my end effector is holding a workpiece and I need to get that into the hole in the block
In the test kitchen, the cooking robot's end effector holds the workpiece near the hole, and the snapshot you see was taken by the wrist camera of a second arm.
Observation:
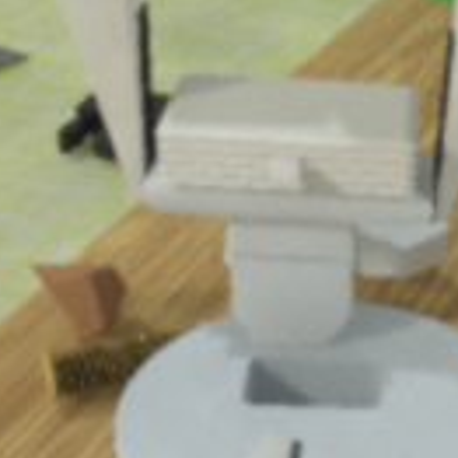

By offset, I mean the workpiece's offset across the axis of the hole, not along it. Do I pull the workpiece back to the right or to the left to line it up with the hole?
right
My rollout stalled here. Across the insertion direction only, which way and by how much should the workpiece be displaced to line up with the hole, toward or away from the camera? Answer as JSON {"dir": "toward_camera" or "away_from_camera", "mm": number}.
{"dir": "toward_camera", "mm": 18.4}
